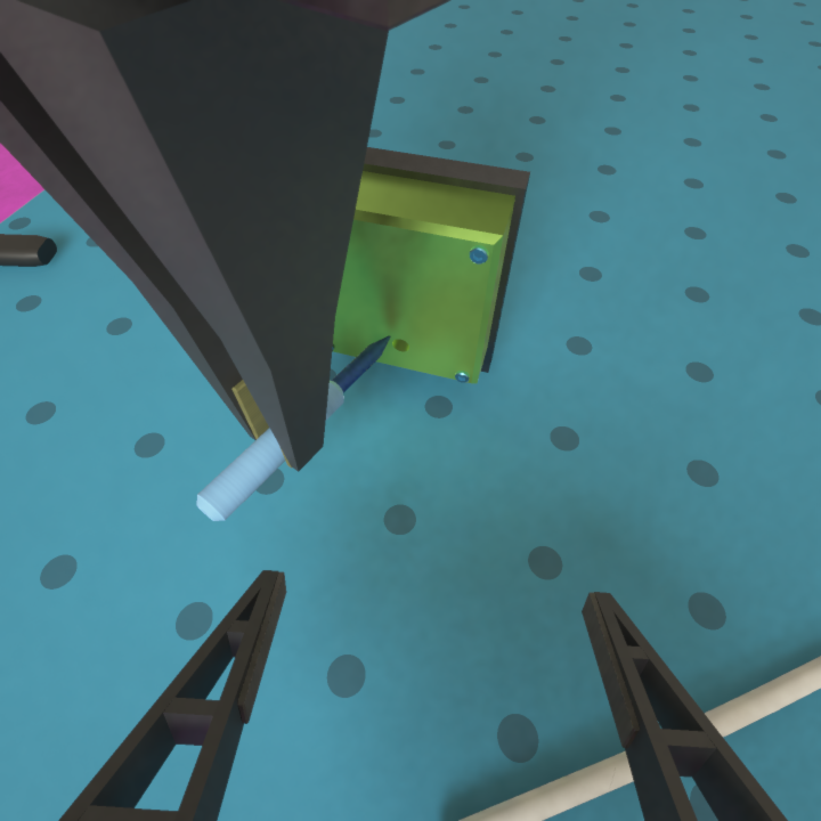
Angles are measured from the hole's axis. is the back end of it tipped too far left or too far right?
left
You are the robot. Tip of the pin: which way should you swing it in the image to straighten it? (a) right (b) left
b
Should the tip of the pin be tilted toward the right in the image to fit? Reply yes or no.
no
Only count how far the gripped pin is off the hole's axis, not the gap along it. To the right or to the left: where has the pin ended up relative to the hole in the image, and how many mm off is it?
To the left, 4.8 mm
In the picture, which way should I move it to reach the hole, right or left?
right
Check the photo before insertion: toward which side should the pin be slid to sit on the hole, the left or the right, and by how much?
The right, 4.8 mm
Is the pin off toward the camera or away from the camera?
toward the camera
